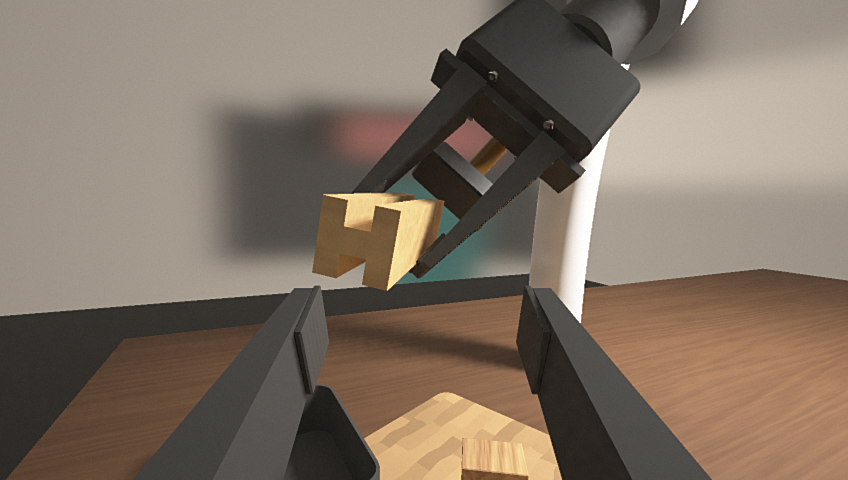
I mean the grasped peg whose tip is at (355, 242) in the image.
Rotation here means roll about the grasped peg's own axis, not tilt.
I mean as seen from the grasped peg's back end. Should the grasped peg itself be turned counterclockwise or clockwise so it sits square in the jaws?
Counterclockwise

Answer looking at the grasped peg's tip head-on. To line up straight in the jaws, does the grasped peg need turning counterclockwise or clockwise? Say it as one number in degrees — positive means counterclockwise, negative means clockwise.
-31

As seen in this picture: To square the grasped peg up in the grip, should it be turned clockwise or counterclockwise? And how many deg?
31° clockwise
